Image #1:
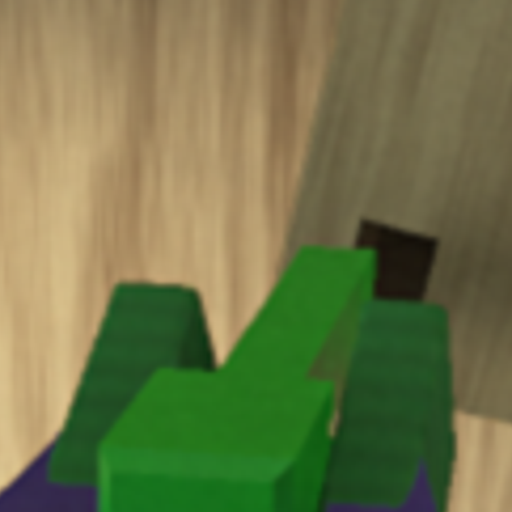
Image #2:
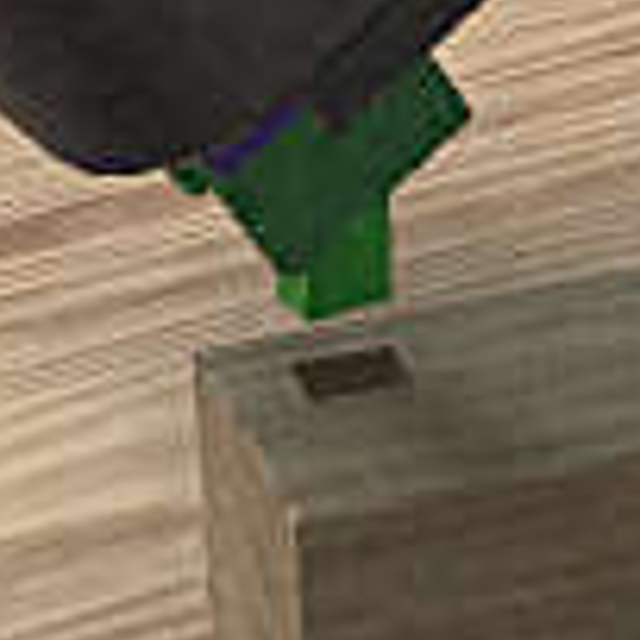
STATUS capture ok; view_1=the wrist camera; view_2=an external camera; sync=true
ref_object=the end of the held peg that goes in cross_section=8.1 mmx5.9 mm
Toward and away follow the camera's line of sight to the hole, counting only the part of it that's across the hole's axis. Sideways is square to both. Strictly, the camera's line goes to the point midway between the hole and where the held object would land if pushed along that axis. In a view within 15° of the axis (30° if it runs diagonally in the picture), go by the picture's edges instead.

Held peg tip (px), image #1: (337, 292)
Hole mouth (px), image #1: (388, 276)
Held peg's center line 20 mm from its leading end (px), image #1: (277, 397)
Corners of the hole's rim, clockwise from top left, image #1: (360, 217), (440, 239), (415, 333), (336, 312)
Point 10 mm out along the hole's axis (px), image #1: (366, 320)
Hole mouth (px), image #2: (351, 373)
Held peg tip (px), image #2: (334, 297)
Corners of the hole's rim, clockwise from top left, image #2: (287, 364), (392, 345), (416, 382), (310, 401)
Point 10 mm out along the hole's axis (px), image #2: (346, 266)
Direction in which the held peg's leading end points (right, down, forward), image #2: [0.08, 0.81, 0.58]
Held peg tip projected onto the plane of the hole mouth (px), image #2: (337, 356)
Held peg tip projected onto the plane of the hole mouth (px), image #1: (351, 268)
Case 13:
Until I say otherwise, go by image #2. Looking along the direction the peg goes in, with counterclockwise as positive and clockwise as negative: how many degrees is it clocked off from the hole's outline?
12°
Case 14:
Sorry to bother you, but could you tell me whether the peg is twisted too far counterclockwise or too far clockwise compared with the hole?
Counterclockwise
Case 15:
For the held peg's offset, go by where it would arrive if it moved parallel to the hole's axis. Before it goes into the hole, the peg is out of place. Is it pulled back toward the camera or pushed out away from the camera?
Pushed out
